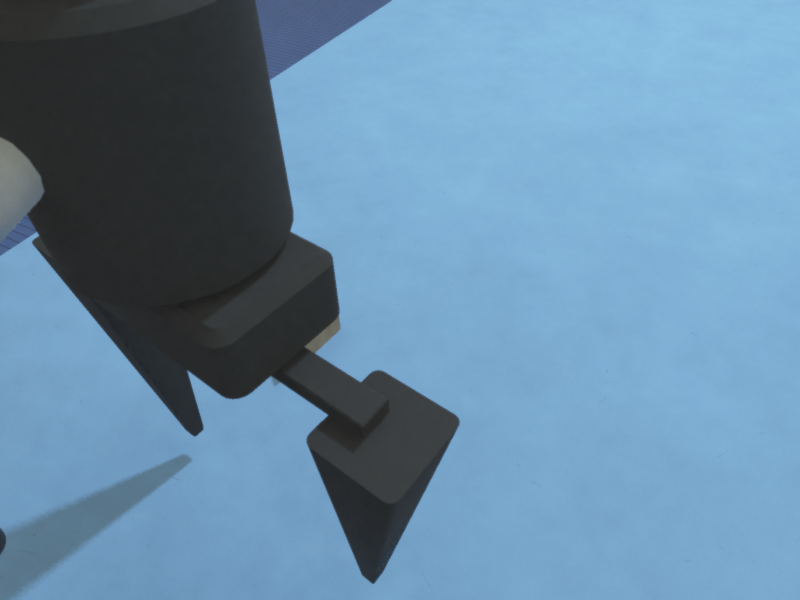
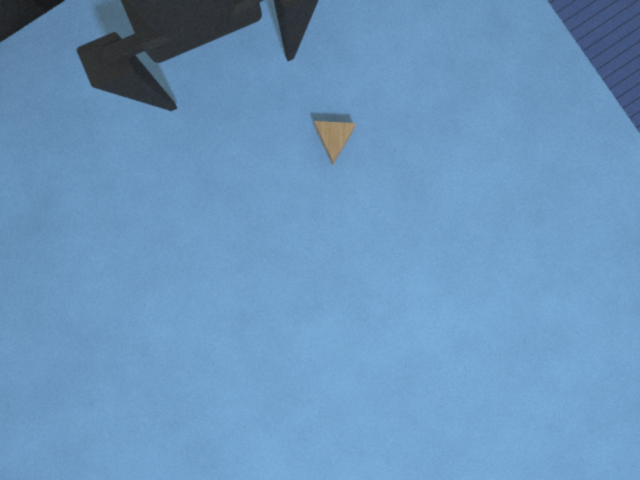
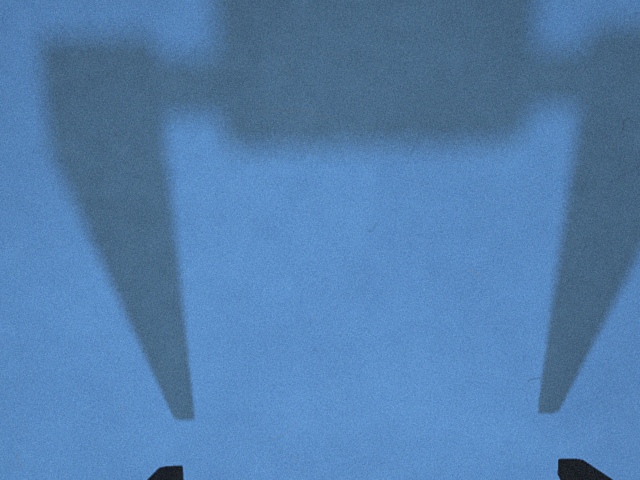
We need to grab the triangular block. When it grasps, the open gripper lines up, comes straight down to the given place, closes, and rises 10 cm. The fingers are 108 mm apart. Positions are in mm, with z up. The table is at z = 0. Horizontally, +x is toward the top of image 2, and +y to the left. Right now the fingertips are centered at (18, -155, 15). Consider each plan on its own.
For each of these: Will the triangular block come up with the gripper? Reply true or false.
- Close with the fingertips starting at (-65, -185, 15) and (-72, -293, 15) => false
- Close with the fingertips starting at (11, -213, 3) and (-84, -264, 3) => true
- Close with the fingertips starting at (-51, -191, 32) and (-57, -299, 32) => false
